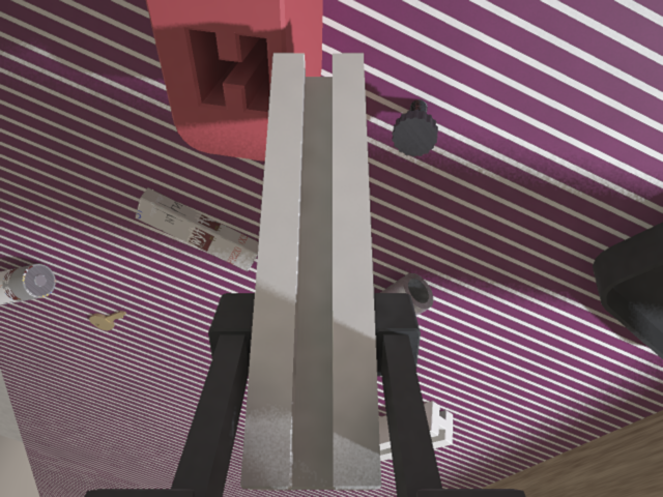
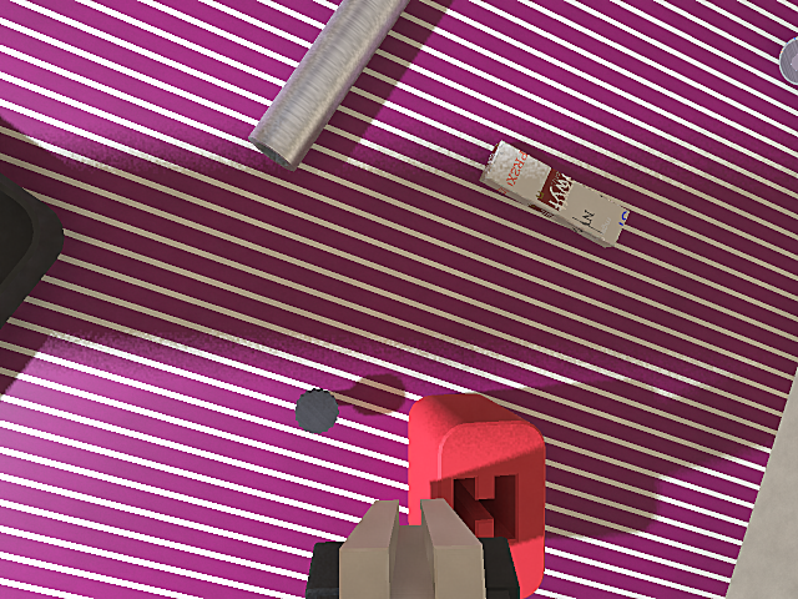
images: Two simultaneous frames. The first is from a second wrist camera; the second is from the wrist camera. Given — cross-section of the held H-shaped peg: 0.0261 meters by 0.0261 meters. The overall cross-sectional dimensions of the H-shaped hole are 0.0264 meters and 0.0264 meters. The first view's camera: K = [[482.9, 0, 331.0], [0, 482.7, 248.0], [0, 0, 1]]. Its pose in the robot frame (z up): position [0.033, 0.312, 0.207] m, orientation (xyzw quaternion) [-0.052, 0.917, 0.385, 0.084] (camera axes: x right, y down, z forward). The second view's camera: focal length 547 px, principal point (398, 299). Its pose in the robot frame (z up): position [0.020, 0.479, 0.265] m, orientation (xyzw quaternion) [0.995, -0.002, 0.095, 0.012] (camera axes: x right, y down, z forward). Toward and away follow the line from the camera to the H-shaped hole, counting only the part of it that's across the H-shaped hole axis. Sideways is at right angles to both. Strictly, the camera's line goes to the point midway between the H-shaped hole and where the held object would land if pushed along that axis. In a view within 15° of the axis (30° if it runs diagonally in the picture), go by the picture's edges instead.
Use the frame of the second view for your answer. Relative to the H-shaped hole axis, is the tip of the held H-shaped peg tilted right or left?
Right

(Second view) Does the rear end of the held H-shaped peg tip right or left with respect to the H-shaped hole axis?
Left

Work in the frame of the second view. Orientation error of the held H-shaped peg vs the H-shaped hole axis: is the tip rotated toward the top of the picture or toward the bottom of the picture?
Down

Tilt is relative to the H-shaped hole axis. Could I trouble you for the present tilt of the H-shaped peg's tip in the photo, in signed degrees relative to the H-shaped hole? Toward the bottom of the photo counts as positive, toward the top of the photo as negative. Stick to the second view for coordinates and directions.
+17°

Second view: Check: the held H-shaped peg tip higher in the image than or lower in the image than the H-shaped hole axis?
Lower
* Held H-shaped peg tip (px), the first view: (319, 85)
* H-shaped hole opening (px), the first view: (231, 74)
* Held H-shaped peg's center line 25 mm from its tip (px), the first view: (318, 148)
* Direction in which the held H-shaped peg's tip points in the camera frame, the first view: [0.00, -0.89, 0.45]
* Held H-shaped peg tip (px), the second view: (410, 536)
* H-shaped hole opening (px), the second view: (485, 510)
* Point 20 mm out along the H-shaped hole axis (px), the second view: (504, 532)
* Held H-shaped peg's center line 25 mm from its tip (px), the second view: (410, 547)
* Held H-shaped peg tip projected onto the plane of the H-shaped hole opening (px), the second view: (406, 527)
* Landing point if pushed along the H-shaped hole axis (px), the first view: (324, 74)

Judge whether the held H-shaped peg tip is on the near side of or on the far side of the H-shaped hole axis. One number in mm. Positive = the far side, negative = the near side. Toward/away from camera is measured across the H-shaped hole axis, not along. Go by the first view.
-20.3
